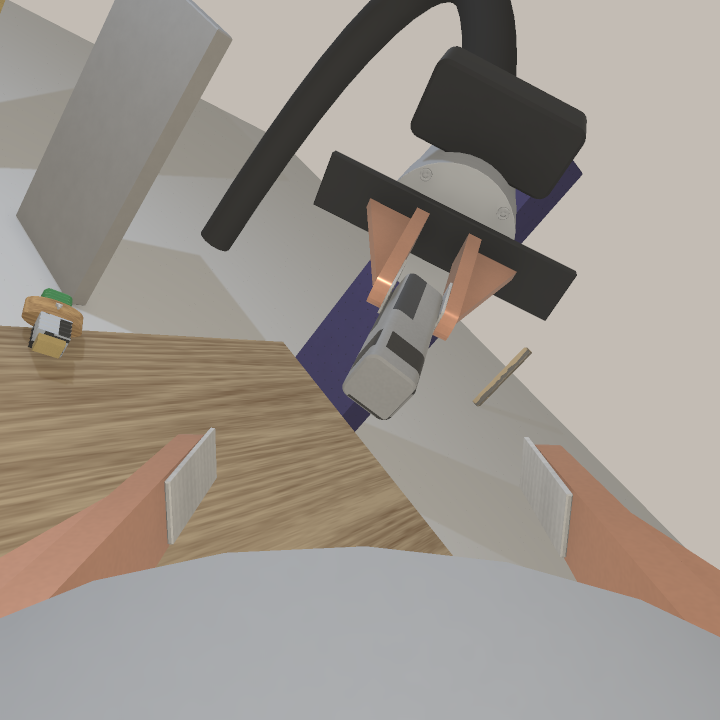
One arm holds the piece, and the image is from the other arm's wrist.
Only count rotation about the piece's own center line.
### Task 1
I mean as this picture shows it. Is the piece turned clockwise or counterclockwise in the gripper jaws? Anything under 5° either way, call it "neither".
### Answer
clockwise

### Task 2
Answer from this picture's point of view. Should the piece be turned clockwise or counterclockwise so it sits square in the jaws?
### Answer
counterclockwise

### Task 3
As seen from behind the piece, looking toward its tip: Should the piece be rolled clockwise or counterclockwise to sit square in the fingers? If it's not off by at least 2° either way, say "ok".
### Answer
clockwise
